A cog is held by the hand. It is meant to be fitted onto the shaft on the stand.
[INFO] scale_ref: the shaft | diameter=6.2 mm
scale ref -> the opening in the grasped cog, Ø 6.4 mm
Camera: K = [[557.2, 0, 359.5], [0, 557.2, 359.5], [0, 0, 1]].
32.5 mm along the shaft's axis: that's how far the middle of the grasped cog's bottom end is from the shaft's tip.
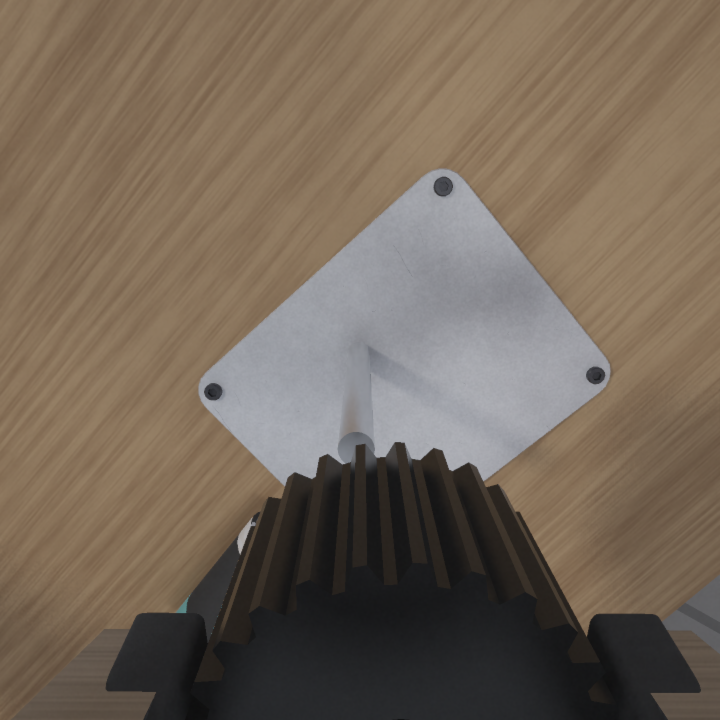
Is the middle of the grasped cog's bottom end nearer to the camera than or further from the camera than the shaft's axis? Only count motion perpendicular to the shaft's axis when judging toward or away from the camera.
further
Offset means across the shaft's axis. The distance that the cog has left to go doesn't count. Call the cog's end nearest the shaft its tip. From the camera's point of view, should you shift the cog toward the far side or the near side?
The near side
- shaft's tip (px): (356, 449)
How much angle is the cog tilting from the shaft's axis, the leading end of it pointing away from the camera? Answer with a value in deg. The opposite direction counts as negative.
0
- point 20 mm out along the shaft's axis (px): (354, 511)
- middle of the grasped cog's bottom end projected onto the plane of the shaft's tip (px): (379, 455)
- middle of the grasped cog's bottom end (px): (387, 578)
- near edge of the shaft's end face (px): (355, 431)
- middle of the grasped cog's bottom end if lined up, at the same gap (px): (353, 569)
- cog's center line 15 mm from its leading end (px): (396, 691)
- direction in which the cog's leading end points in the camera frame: [0.00, -0.25, 0.97]
